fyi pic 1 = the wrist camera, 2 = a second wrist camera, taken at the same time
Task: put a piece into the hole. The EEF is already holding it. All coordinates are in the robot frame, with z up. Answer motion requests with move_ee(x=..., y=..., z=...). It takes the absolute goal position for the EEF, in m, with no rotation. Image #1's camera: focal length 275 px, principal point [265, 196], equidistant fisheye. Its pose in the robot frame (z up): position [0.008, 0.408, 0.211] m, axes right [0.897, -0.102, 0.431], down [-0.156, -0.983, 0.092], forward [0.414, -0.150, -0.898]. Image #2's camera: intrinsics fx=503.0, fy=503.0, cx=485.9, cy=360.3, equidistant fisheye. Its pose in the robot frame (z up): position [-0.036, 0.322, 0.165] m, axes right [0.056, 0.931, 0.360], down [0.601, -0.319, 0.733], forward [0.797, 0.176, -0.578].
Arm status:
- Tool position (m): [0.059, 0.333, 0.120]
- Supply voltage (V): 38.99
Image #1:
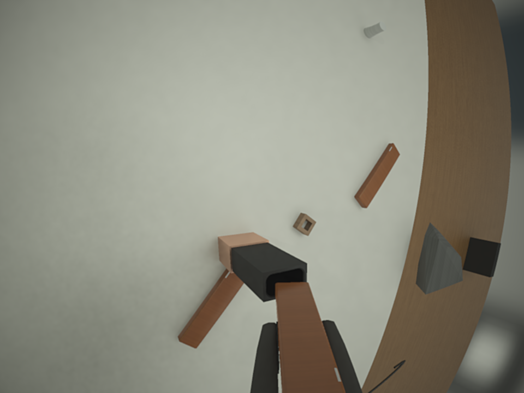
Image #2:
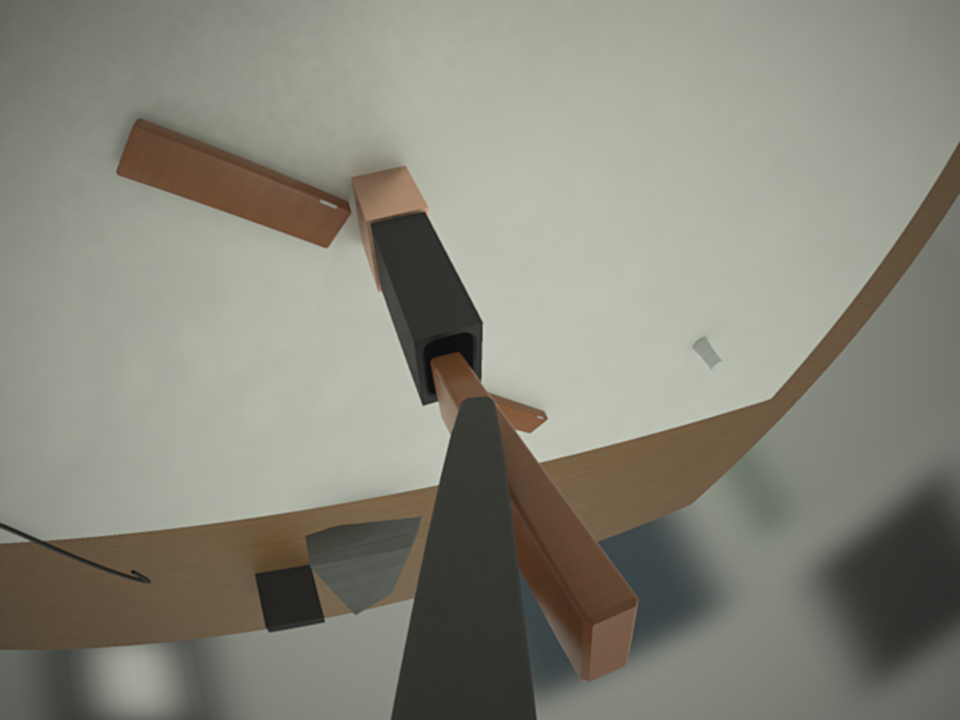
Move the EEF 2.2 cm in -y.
move_ee(x=0.059, y=0.311, z=0.120)
